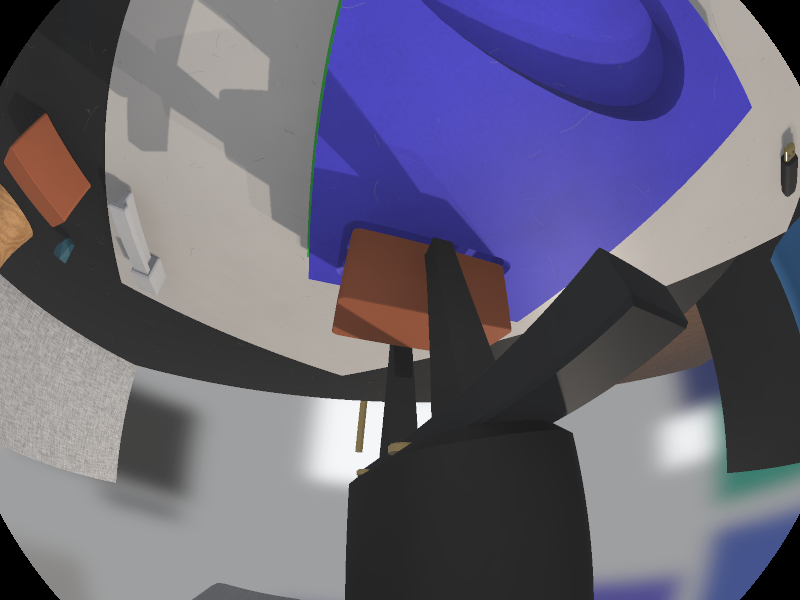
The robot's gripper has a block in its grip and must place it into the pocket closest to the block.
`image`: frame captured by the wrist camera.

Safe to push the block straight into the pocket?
Yes. It's lined up and straight, so guide it straight in.

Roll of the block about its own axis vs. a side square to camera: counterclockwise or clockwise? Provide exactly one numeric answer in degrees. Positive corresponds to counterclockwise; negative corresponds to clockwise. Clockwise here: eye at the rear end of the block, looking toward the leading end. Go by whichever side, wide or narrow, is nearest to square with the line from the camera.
-19
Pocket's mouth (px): (421,269)
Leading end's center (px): (421,269)
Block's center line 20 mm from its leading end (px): (419,322)
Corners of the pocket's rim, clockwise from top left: (351,223), (508,264), (470,302), (341,274)
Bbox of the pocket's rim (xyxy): [341, 223, 508, 302]
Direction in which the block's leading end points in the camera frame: [0.07, -0.86, 0.50]
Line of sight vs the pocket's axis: 53°

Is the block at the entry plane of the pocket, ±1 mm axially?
Yes
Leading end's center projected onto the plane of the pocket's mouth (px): (421,269)
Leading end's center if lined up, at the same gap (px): (421,269)
